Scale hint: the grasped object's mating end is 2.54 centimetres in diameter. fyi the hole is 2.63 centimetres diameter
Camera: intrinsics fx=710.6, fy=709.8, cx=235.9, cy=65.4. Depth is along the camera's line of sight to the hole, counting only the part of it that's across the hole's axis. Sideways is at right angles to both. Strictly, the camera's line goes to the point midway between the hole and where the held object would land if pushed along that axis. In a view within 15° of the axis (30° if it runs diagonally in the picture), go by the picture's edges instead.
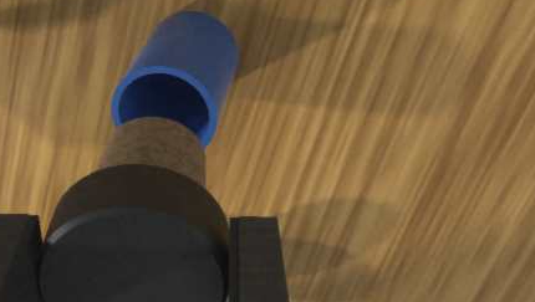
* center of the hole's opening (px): (163, 115)
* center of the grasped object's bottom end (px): (154, 160)
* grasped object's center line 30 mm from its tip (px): (138, 250)
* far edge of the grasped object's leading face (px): (136, 198)
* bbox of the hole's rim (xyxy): [118, 73, 209, 155]
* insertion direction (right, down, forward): [0.14, -0.42, 0.90]
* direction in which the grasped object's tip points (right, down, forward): [0.00, -0.46, 0.89]
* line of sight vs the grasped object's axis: 36°
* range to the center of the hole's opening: 20.1 cm
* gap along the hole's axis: 34.7 mm
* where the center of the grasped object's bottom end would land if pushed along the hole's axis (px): (185, 93)
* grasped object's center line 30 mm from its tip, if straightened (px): (116, 243)
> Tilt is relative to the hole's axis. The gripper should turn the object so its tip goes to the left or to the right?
So the tip goes to the right.
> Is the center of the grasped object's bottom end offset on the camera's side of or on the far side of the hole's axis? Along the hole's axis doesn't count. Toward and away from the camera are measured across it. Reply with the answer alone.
camera's side
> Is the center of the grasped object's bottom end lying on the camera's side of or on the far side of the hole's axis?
camera's side
